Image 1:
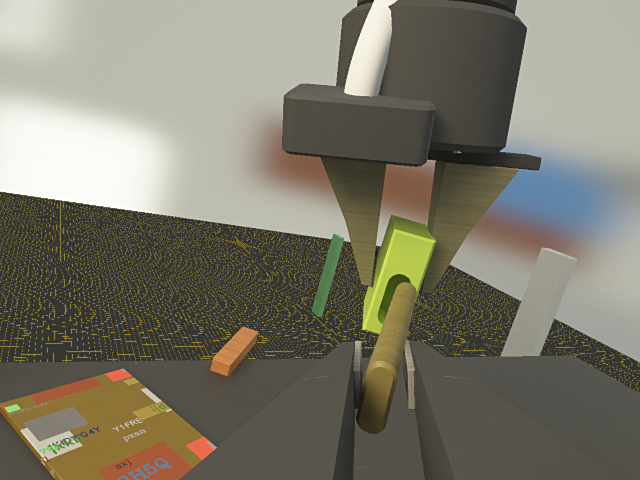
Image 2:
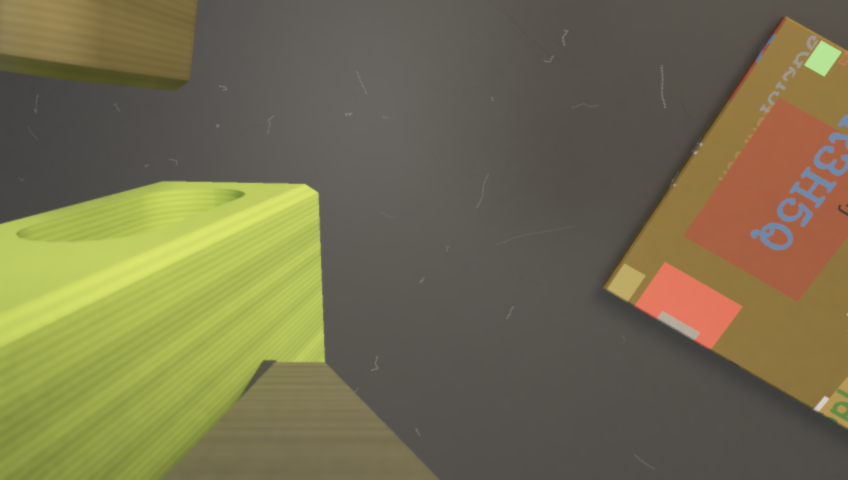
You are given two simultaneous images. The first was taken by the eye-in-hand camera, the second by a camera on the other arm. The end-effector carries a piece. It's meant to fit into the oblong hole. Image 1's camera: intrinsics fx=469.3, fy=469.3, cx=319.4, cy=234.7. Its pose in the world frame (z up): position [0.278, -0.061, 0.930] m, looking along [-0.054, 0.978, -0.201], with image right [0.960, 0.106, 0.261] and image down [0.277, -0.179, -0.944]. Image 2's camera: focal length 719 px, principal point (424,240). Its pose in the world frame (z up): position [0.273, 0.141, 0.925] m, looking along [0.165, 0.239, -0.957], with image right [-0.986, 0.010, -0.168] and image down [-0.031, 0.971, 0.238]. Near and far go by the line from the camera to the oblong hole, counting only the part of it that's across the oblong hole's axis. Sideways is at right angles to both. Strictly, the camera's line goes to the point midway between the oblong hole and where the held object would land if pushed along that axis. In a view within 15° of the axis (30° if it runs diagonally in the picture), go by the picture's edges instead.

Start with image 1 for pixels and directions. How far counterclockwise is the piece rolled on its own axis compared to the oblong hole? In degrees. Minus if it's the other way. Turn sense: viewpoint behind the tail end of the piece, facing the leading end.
+5
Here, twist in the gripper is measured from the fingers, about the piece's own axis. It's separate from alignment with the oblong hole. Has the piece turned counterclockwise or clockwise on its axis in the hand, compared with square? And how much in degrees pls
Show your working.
Across its leading end, its midline runs from (394,305) to (410,309)
Square in the fingers, that would run from (394,307) to (410,307)
So it's rolled about 14° clockwise
Answer: clockwise, 14°
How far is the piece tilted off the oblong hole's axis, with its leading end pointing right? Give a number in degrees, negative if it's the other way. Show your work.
Leading end at (402,307)
50 mm back along its center line: (387,360)
If it were straight, that would be at (410,358)
The difference has a component of 23.8 px left
At about 2.92 px/mm, that's 23.8 / 2.92 = 8.2 mm
Its tail end leans asin(8.2 / 50) = 9° that way, so its leading end points right
Answer: +9
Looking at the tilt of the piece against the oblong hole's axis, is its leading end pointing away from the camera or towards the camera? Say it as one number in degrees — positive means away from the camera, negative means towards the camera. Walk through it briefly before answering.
Leading end at (402,307)
50 mm back along its center line: (387,360)
If it were straight, that would be at (410,358)
The difference has a component of 0.2 px away from the camera
At about 2.7 px/mm, that's 0.2 / 2.7 = 0.1 mm
Its tail end leans asin(0.1 / 50) = 0° that way
Answer: 0
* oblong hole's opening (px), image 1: (394,300)
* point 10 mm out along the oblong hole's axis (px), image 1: (395,308)
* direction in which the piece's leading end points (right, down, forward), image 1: [0.27, -0.22, 0.94]
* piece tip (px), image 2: (95,80)
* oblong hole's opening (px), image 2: (147,209)
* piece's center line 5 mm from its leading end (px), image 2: (99,21)
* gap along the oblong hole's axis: 11.6 mm
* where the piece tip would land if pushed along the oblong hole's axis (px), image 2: (109,212)
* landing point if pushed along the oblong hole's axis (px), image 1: (400,298)
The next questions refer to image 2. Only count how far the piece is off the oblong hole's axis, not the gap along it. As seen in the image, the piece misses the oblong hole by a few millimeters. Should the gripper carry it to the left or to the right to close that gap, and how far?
To the right, 3.2 mm
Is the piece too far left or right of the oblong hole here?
left
